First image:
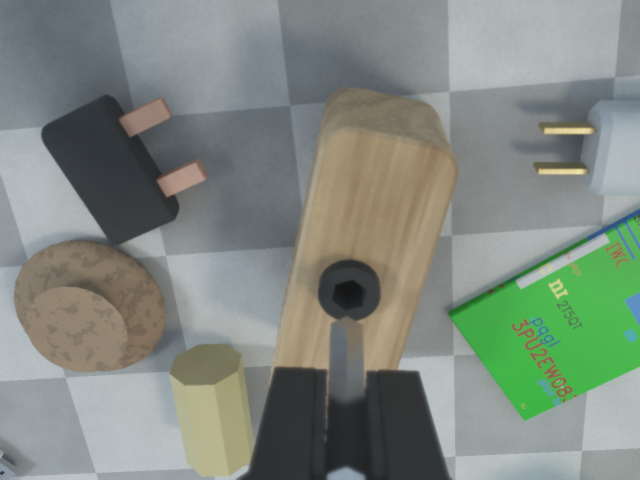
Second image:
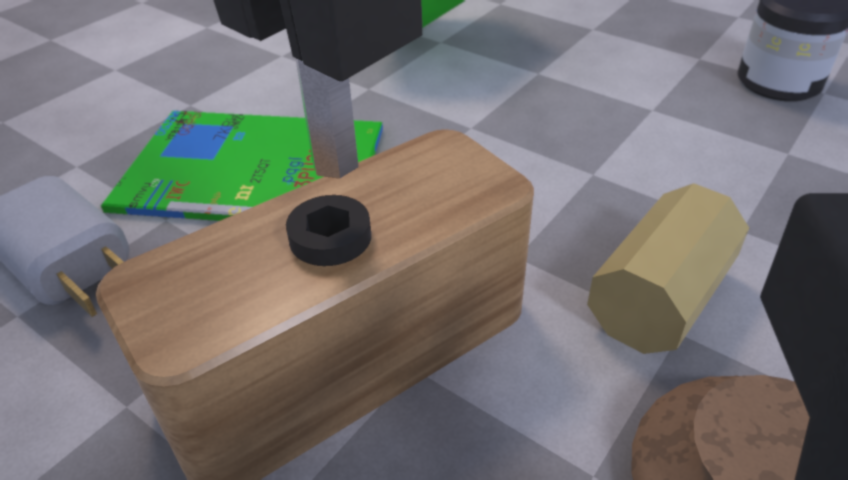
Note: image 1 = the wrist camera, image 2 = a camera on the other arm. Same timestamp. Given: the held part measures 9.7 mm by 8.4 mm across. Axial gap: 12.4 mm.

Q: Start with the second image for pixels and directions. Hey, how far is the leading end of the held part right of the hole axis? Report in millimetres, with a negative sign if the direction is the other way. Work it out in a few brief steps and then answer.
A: Tip at [335, 166], hole at [327, 220]
Gap along the axis ≈ 12.4 mm
Pushed straight in, it lands at [342, 214]
Its miss has a component of 15.0 px right
Scale that way ≈ 4.83 px/mm
Offset = 15.0 / 4.83 = 3.1 mm
Final answer: 3.1
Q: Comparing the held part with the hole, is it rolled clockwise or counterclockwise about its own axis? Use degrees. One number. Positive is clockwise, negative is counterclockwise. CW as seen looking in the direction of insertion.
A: -11
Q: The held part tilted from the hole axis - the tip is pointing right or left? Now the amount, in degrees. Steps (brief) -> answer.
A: Tip at [335, 166]
10 mm back along its center line: [329, 123]
If it were straight, that would be at [329, 123]
The difference has a component of 0.0 px right
At about 5.36 px/mm, that's 0.0 / 5.36 = 0.0 mm
Its tail end leans asin(0.0 / 10) = 0° that way
Final answer: 0°
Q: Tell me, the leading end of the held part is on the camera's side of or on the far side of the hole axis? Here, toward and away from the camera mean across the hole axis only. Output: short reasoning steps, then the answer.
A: The second image: tip at [335, 166], hole at [327, 220]
The first image: tip at [346, 330], hole at [349, 295]
Let g be the gap along the axis, d the offset away from the second image's camera, and s the offset to the right in the second image
s ≈ 3.1 mm
In the second image it looks 10.4 mm out along the axis: 0.77 g + 0.64 d - 0.01 s = 10.4
In the first image it looks -0.8 mm across the axis (right is positive): 0.79 d - 0.61 s = -0.8
Solving: g = 12.4 mm, d = 1.4 mm
Final answer: far side
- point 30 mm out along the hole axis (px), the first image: [349, 360]
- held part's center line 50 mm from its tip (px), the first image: [345, 471]
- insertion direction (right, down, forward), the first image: [0.04, -0.45, 0.89]
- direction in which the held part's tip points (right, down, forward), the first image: [0.04, -0.45, 0.89]
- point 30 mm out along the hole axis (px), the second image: [308, 93]
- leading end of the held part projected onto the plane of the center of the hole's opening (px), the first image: [346, 305]
